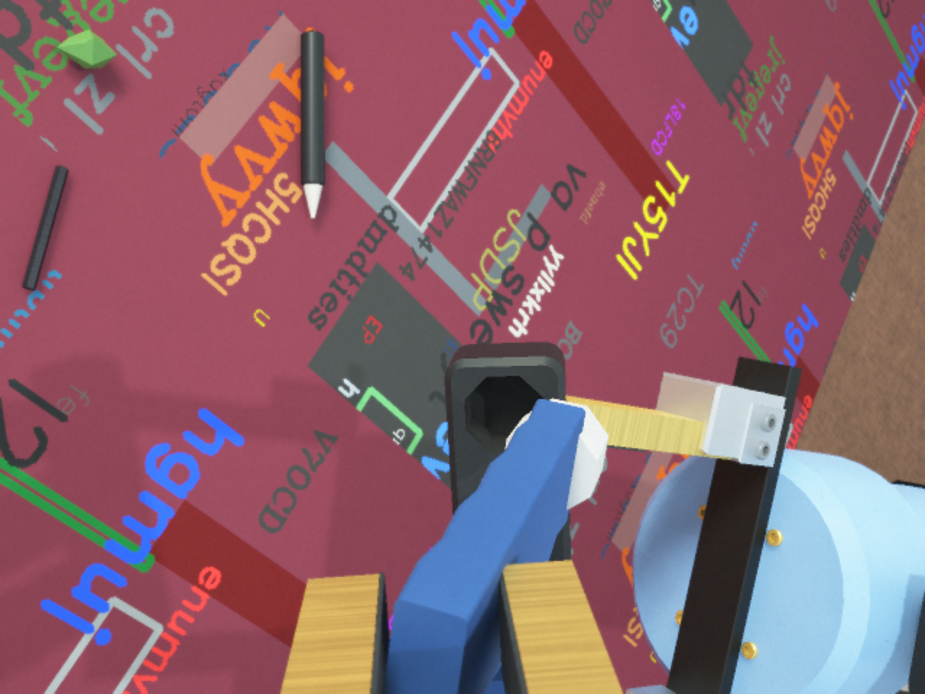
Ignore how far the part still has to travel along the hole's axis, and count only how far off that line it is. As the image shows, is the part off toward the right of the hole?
Yes
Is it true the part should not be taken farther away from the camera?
No
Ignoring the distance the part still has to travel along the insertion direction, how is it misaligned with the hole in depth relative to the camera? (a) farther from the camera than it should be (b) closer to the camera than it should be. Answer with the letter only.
b
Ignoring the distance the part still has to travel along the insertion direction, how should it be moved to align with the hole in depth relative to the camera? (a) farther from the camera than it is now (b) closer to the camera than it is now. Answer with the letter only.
a
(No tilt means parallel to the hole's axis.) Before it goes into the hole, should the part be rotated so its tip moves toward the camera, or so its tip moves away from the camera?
It should be rotated so its tip moves away from the camera.
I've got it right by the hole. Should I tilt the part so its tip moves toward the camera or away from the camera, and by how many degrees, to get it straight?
Tip away from the camera, 2°
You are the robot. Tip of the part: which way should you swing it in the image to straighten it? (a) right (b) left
b
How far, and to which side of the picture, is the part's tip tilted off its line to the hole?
11° to the right
